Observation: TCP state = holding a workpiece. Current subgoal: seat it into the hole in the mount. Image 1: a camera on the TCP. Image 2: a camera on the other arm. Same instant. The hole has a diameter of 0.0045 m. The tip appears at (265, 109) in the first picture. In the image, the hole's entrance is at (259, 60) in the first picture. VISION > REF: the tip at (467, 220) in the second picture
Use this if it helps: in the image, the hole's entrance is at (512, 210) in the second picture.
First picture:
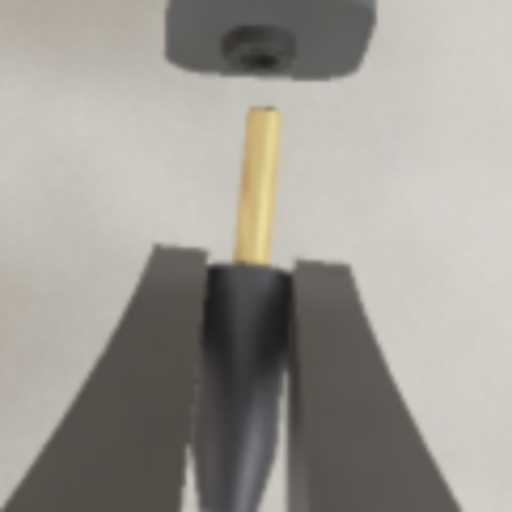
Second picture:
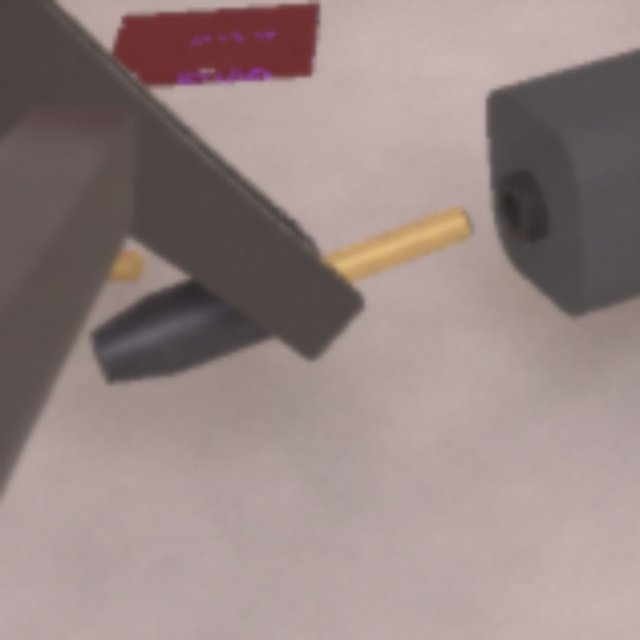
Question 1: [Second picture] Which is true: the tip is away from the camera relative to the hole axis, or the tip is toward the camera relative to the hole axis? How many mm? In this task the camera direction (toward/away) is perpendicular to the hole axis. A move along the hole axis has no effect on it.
1.2 mm toward
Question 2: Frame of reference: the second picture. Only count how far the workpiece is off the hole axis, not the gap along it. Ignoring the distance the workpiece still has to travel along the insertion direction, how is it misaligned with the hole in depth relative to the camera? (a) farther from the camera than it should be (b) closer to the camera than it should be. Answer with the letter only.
b
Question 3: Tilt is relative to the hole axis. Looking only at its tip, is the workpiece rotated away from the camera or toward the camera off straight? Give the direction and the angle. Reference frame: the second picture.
Toward the camera, 5°
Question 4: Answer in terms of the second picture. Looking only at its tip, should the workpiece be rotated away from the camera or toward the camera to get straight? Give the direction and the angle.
Away from the camera, 5°
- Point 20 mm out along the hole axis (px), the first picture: (252, 232)
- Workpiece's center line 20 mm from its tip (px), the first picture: (248, 288)
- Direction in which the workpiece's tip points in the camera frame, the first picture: [0.11, -0.96, 0.25]
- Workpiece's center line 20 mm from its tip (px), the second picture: (303, 281)
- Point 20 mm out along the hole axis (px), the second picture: (352, 259)
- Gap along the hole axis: 6.2 mm
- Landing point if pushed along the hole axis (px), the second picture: (515, 206)
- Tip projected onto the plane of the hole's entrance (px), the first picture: (267, 57)
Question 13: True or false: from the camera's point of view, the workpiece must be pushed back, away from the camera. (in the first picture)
True
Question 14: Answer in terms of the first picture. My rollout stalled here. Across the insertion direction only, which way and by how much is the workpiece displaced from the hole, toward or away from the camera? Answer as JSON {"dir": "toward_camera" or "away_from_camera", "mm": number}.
{"dir": "toward_camera", "mm": 0.9}
